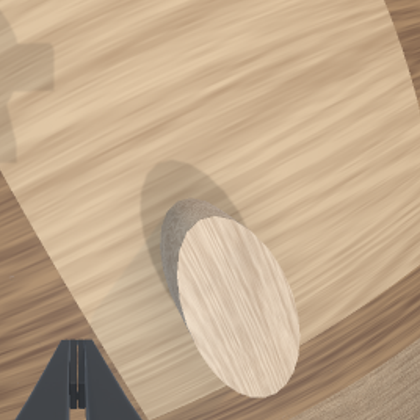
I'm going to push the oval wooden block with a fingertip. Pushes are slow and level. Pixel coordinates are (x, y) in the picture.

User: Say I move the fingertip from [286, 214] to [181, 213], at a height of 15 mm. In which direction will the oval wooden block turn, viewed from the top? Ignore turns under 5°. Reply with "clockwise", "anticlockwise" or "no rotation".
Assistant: anticlockwise

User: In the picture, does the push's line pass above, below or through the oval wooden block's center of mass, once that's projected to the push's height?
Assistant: Above it

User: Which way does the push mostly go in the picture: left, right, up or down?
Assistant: left
